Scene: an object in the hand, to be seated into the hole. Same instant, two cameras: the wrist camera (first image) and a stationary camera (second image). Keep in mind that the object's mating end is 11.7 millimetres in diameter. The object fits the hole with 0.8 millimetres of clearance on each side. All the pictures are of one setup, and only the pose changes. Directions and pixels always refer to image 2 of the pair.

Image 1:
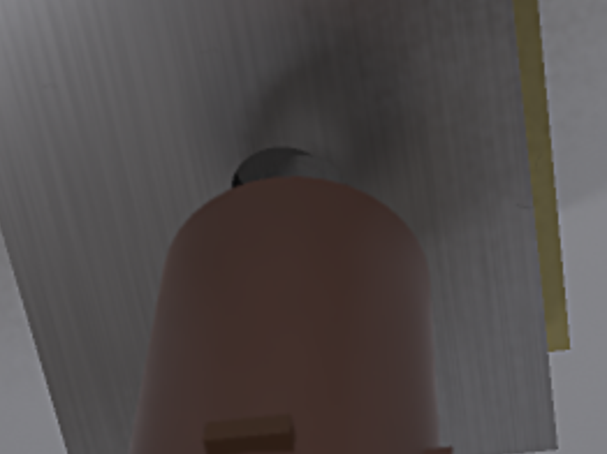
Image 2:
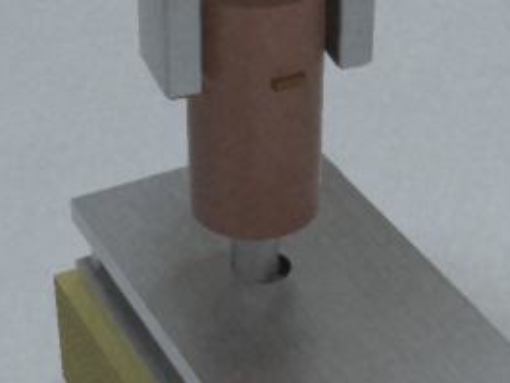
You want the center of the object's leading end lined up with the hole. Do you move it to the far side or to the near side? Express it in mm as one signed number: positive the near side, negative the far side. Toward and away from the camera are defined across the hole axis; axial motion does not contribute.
-1

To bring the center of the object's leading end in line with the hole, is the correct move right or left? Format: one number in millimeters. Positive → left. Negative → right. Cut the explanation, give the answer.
-2

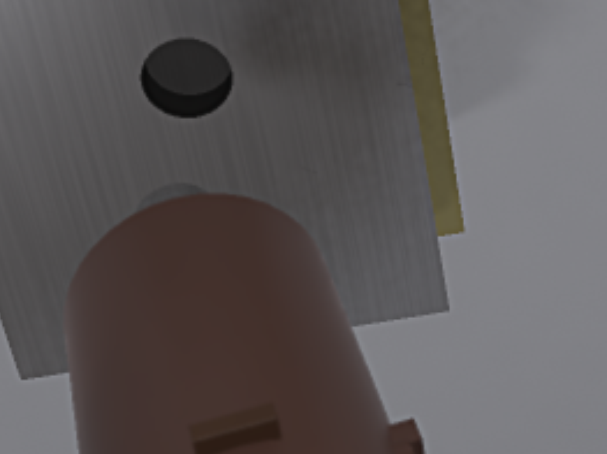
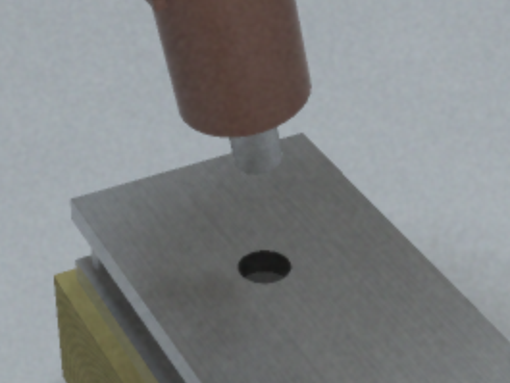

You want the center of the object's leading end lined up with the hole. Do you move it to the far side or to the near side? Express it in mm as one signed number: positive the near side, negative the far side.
+4

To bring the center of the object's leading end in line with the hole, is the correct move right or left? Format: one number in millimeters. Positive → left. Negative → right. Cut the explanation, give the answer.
-1

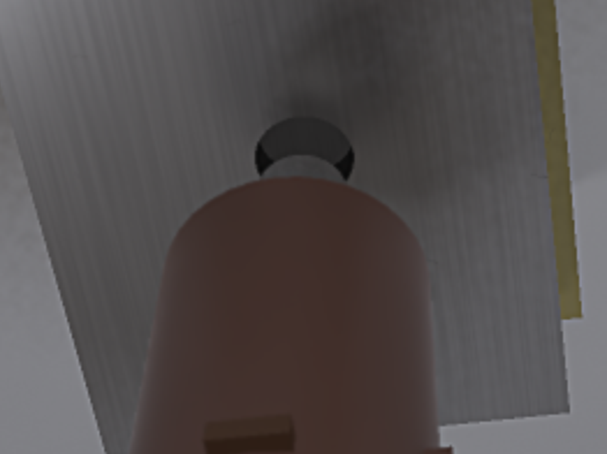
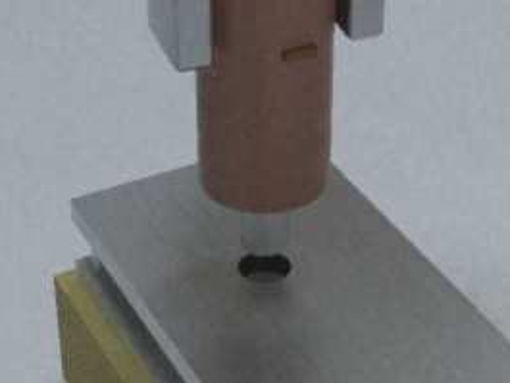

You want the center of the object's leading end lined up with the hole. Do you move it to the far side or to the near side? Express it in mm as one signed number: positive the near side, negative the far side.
0

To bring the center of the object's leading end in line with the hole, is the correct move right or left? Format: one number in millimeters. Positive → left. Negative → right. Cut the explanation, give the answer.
0
